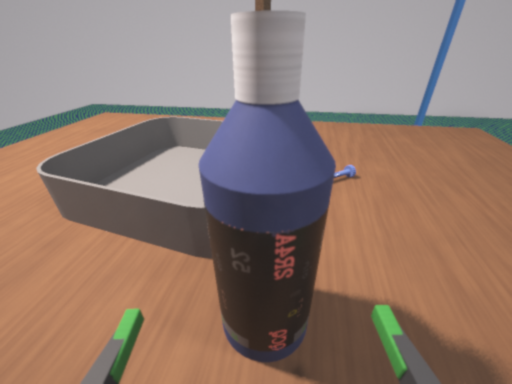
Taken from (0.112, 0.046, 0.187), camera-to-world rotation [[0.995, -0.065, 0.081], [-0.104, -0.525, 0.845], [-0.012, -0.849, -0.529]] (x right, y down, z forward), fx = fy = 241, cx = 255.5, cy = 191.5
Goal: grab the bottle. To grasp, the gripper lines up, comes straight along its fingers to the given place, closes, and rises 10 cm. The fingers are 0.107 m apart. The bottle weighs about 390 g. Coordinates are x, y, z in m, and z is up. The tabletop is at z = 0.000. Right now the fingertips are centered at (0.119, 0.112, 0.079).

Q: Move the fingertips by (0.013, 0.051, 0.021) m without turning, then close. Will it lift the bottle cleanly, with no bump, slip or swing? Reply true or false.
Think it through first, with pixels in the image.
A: Open fingertips: (180, 210) and (357, 208)
Their height above the table: 0.100 m
Way in: clear.
The fingers overlap it by 0.040 m from their tips.
Width at the pads: 0.066 m
Once gripped, the pads press on it head-on.
Weight: about 390 g
Center of mass: (265, 242)
The pads can hold that.
Answer: true
